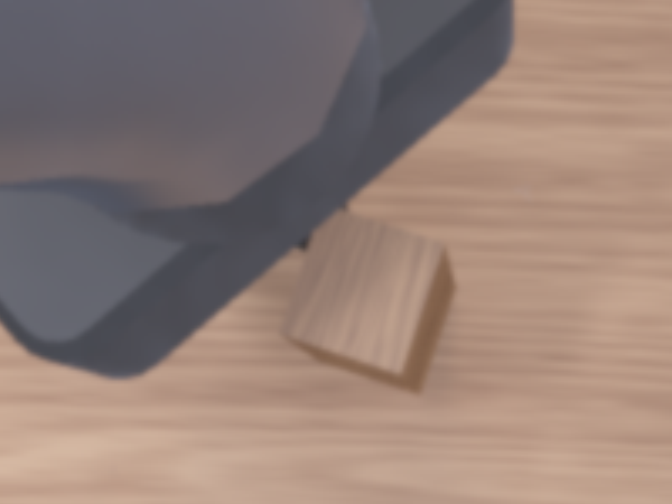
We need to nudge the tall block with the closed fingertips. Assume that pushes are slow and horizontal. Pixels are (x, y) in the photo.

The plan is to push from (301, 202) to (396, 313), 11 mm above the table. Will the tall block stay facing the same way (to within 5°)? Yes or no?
No
